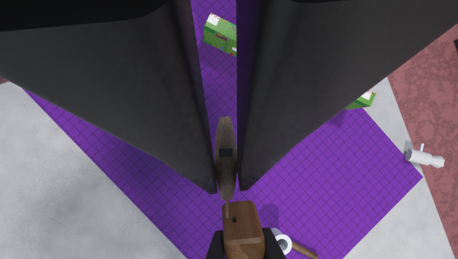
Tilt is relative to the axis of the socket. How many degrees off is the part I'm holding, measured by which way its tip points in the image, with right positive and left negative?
-4°
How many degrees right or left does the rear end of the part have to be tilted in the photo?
4° left.
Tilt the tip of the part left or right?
Right
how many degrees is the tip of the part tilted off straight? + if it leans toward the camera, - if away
+16°
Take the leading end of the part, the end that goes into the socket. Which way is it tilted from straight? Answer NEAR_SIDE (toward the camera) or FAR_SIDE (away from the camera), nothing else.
NEAR_SIDE
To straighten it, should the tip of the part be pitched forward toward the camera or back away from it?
The tip should be pitched back away from the camera.
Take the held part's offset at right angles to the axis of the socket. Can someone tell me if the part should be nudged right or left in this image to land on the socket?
It should be nudged right.
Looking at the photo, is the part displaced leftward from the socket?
Yes
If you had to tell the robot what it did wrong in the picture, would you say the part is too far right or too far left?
I'd say it's too far left.
